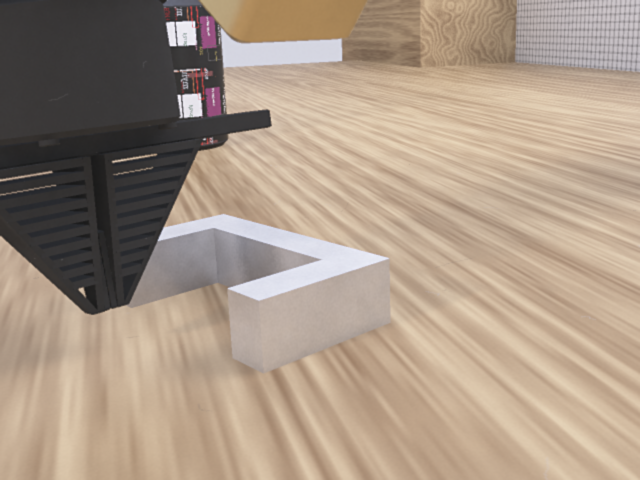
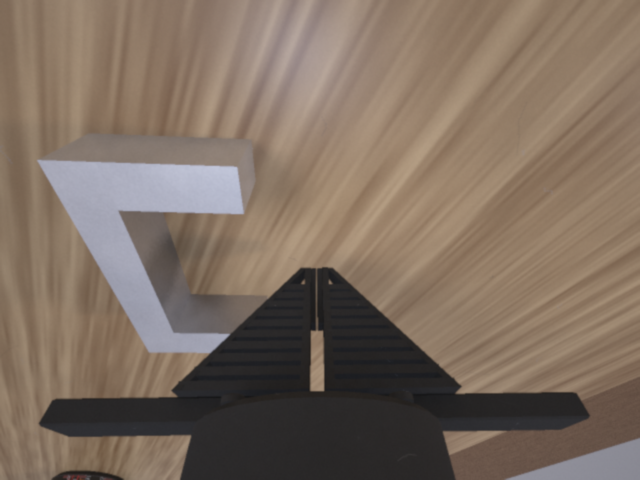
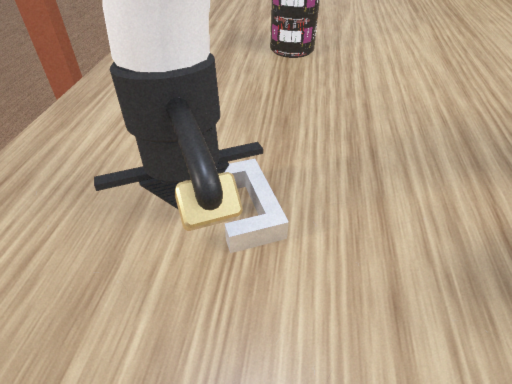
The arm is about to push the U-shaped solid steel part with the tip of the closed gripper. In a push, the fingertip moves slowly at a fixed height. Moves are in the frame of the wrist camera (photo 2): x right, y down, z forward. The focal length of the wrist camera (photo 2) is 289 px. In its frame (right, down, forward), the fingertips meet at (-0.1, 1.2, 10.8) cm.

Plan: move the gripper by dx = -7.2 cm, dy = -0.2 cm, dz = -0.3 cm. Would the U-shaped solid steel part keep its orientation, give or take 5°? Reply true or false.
true

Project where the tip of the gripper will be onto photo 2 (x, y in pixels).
(120, 267)

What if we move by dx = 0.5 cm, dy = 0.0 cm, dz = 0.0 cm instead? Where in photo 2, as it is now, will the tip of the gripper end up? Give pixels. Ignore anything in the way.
(330, 271)

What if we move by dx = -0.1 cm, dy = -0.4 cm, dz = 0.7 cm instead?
(314, 259)
